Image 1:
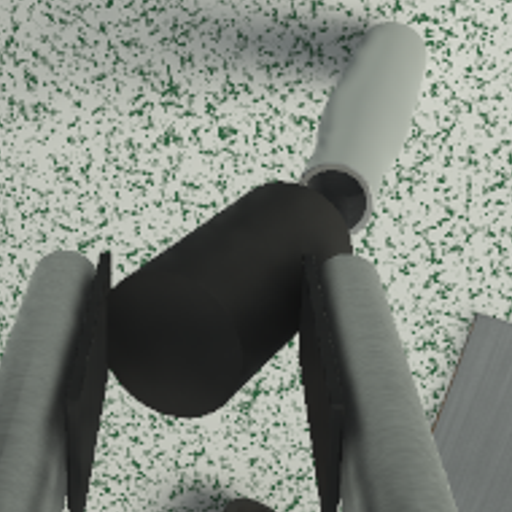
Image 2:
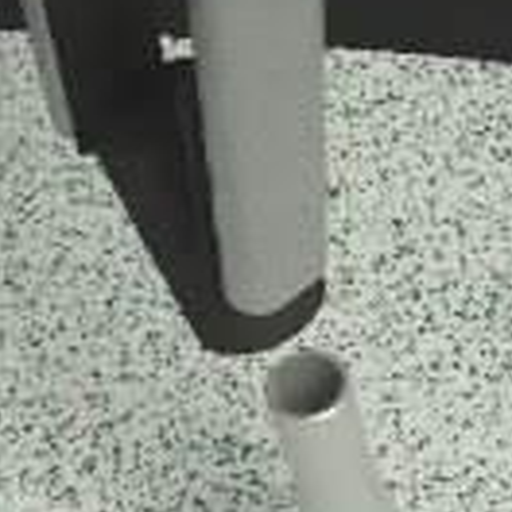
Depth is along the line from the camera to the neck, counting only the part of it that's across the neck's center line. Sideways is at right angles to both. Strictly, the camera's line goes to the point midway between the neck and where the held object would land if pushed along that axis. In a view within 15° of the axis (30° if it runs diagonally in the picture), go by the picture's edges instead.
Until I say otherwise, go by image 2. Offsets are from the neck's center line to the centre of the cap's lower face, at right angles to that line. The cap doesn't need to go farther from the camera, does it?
No, it doesn't.
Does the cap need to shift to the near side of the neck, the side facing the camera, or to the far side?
near
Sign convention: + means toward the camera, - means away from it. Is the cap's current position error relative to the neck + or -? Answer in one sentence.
The error is -.
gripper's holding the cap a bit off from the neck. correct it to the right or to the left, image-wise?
to the right
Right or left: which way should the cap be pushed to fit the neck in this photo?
It should be pushed to the right.
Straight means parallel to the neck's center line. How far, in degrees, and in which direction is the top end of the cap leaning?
7° to the left
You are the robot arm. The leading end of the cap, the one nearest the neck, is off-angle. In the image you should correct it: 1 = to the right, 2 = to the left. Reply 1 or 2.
2
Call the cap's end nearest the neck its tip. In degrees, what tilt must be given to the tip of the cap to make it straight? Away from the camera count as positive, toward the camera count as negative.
+12°
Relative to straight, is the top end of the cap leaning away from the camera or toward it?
It leans 12 degrees away from the camera.
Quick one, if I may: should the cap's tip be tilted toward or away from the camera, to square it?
Away
